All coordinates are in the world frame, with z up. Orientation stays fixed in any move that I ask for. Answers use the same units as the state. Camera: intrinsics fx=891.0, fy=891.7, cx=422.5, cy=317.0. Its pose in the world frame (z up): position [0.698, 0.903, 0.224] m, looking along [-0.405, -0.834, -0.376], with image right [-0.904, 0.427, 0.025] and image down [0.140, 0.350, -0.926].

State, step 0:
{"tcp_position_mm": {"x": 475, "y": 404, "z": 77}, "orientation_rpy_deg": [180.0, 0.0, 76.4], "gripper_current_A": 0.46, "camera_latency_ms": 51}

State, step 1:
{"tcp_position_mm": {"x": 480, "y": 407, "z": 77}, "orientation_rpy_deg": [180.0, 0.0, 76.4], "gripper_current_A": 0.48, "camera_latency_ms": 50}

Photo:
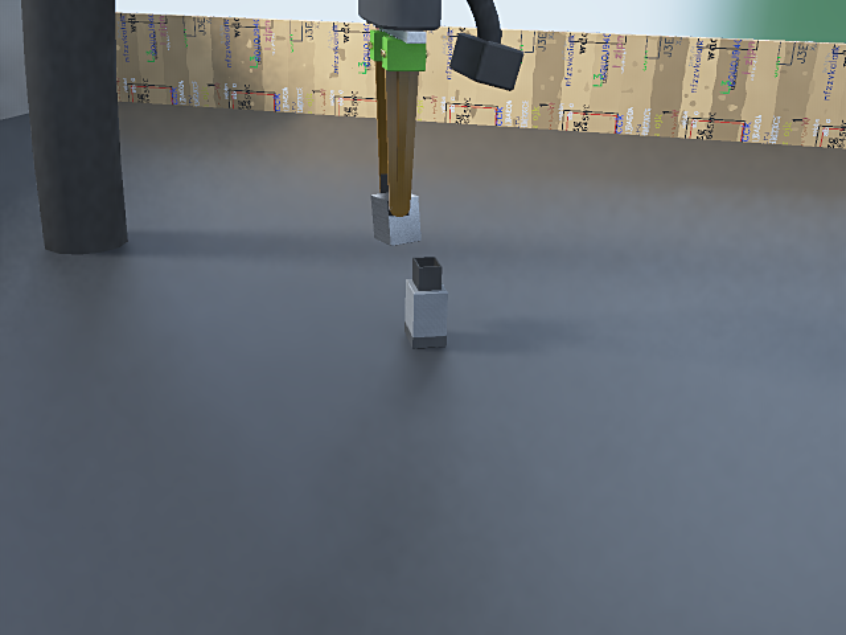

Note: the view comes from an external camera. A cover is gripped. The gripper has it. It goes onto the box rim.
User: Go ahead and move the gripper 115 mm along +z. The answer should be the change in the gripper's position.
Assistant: {"x": 0, "y": 0, "z": 115}
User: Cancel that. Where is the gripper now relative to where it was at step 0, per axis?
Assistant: {"x": 5, "y": 3, "z": 0}
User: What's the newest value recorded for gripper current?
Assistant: 0.48 A
